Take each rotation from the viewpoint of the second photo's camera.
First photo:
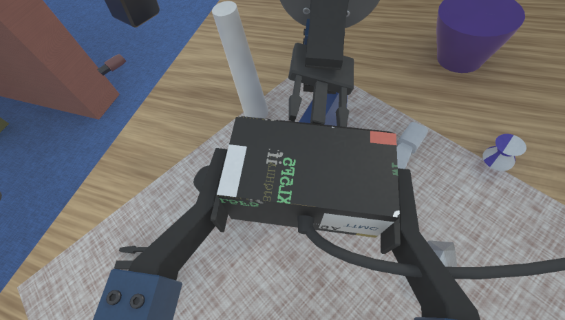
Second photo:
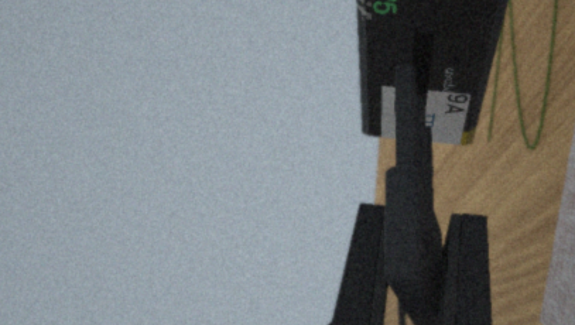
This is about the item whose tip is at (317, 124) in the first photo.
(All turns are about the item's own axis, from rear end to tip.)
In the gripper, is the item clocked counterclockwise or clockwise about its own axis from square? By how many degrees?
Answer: Counterclockwise, 13°
